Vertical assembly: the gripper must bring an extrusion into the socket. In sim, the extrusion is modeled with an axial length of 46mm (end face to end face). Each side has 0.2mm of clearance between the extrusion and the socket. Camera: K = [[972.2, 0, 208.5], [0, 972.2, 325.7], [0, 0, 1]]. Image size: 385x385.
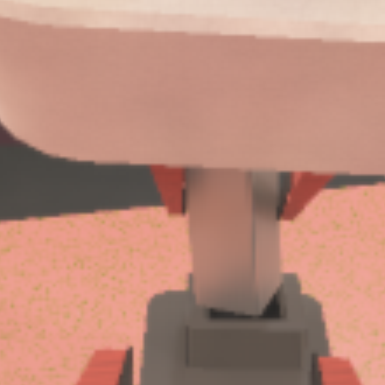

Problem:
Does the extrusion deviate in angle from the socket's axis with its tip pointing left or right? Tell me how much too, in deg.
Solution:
Right, 6°
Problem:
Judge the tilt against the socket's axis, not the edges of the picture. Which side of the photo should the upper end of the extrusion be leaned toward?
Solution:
The right.
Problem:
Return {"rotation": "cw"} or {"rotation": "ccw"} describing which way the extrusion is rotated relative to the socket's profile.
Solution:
{"rotation": "cw"}
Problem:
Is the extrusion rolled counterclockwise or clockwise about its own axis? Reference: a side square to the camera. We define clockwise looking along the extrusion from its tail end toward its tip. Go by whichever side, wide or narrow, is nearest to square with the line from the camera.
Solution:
Clockwise
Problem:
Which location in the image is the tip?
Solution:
(239, 292)
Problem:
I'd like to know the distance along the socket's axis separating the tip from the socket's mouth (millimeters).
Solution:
1.7 mm
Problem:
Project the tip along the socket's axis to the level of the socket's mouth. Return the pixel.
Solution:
(239, 297)
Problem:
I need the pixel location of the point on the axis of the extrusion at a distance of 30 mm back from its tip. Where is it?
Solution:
(232, 200)
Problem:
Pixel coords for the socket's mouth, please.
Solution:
(244, 299)
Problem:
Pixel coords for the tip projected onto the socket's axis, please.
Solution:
(245, 294)
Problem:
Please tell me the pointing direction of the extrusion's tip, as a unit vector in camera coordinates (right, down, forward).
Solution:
[0.08, 0.81, 0.57]
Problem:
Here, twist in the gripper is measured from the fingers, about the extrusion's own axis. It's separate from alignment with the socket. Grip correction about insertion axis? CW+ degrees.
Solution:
-24°
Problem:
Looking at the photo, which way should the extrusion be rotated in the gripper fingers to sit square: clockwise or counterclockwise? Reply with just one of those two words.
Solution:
counterclockwise
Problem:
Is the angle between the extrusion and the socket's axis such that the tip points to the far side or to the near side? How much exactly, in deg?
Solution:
Far side, 4°
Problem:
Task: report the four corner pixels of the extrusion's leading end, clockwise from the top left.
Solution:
(221, 269), (283, 279), (258, 316), (194, 304)
